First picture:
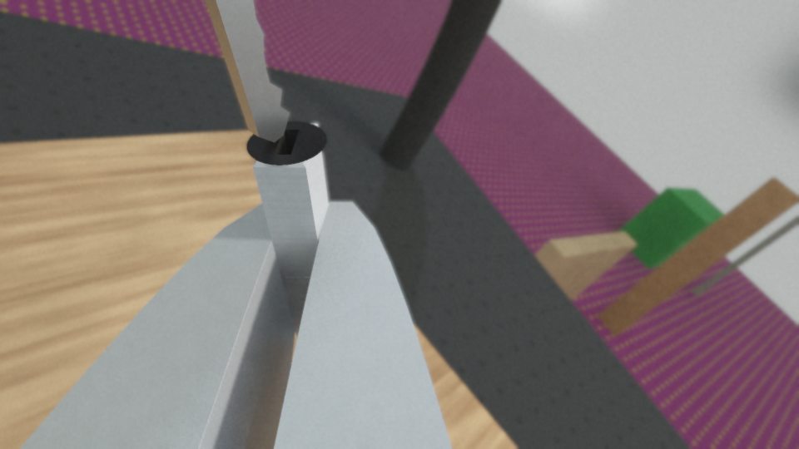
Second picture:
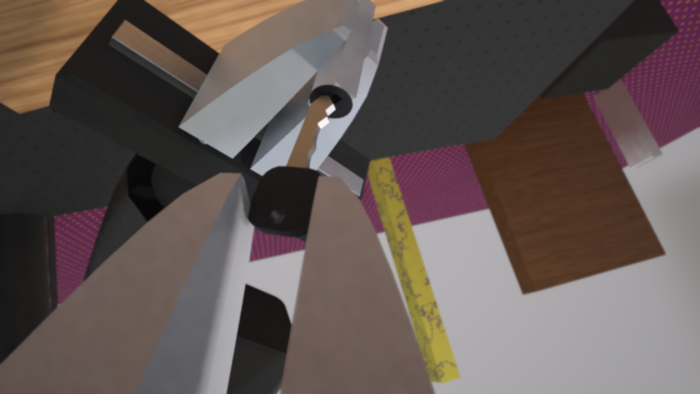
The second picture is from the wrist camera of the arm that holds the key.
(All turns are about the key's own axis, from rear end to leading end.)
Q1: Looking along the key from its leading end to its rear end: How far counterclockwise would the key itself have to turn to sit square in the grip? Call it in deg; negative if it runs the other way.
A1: 16.0

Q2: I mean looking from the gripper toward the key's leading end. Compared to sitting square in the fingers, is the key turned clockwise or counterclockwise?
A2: Counterclockwise

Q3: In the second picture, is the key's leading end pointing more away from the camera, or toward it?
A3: Away

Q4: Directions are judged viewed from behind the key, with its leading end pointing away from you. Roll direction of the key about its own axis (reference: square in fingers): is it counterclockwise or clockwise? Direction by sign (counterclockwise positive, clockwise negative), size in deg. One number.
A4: 16.0

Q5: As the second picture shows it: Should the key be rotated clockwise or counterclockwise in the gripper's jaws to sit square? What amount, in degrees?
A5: Clockwise, 16.0°
